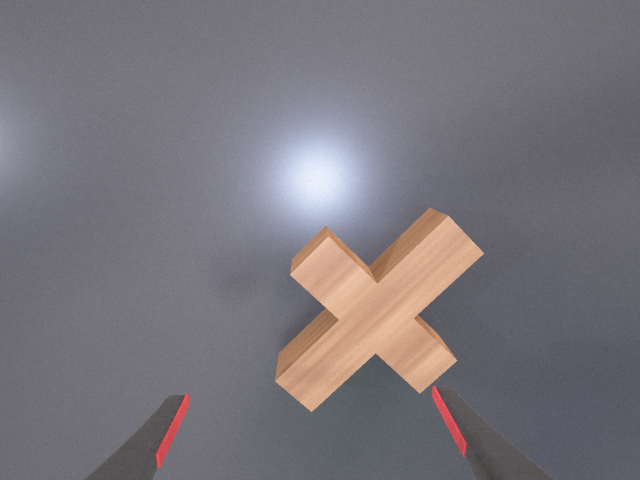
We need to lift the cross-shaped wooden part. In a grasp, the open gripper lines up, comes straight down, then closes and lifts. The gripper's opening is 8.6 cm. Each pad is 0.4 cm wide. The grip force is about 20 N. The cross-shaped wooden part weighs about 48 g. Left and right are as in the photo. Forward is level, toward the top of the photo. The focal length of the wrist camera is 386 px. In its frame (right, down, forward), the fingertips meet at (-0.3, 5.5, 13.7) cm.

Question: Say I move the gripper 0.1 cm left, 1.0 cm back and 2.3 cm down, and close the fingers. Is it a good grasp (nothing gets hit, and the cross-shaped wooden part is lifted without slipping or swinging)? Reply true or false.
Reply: false
